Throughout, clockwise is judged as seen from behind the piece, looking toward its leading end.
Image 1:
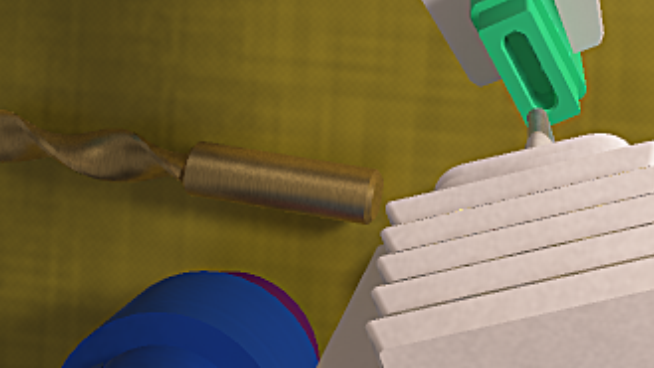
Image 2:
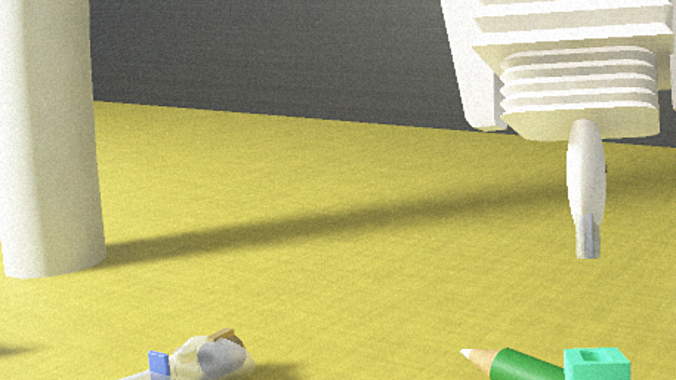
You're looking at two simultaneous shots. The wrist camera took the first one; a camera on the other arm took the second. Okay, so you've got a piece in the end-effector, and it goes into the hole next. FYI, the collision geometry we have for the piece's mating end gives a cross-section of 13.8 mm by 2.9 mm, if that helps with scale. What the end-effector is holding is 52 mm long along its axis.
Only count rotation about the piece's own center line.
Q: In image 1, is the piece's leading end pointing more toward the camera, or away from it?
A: Away
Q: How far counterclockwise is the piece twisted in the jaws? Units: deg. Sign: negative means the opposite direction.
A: 13
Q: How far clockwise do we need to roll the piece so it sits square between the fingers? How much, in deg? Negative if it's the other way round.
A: 13
